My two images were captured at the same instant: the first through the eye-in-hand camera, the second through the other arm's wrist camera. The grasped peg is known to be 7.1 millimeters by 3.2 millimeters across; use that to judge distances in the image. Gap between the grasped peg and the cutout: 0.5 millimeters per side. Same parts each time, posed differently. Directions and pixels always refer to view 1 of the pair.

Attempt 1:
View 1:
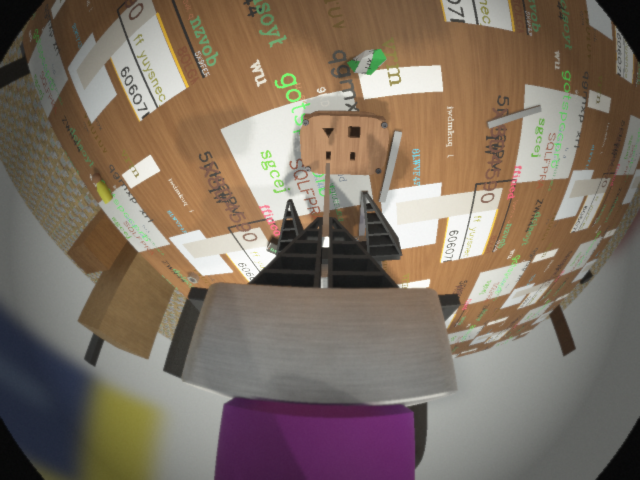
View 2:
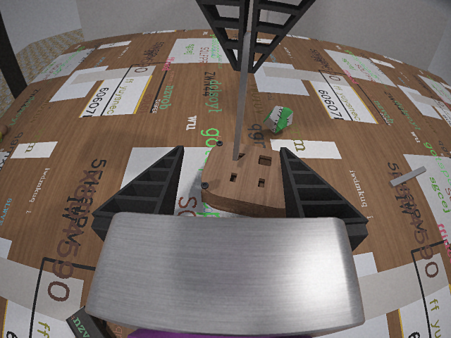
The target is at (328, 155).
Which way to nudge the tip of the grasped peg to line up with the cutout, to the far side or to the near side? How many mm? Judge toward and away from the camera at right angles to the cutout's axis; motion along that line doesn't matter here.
0.0 mm

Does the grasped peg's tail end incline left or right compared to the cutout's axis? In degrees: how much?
0°

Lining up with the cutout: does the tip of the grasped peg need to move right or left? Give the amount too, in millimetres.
0.0 mm

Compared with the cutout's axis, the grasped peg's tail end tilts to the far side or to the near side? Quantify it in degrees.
0°
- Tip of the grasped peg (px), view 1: (327, 167)

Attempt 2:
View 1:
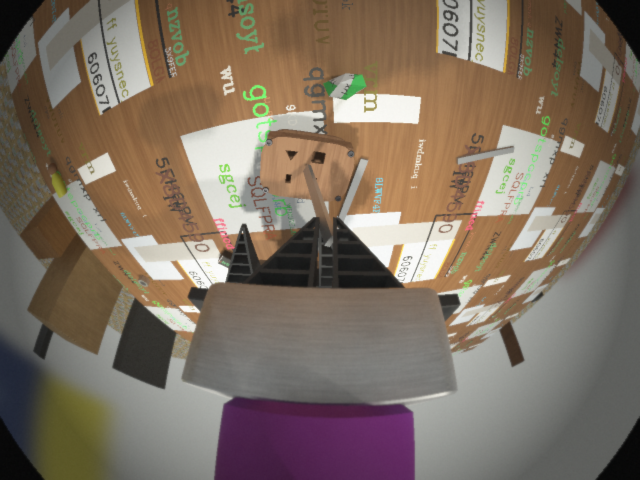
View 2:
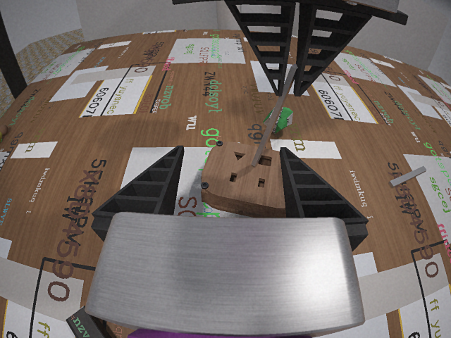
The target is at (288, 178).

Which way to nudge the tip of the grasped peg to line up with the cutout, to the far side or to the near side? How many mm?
13.2 mm to the far side

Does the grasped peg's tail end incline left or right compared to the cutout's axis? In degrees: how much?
8° right

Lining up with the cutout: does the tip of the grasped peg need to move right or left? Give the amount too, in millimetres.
14.3 mm left

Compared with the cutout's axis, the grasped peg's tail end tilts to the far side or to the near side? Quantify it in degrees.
1° to the near side
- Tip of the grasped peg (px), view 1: (307, 168)

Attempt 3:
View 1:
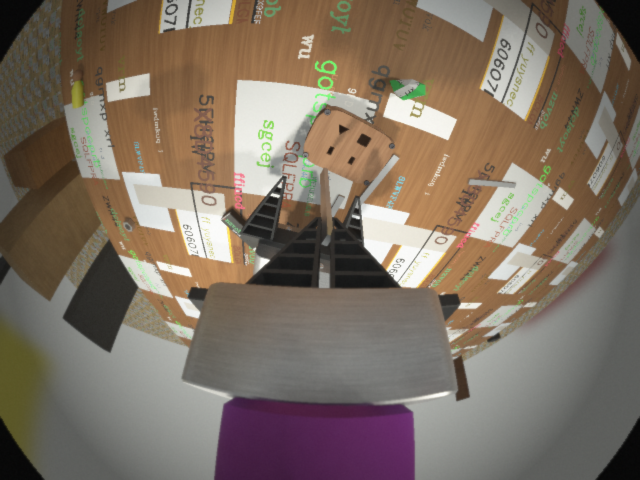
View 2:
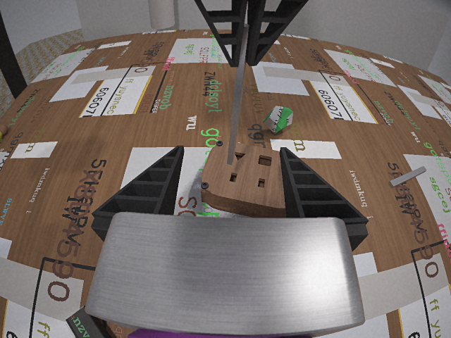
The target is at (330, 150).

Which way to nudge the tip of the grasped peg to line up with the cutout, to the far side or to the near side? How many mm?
6.9 mm to the near side

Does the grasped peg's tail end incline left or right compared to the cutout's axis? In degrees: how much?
2° right

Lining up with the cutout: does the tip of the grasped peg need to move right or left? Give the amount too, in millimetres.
5.6 mm right

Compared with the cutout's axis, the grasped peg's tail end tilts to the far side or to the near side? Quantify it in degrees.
2° to the near side
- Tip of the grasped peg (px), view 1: (323, 171)
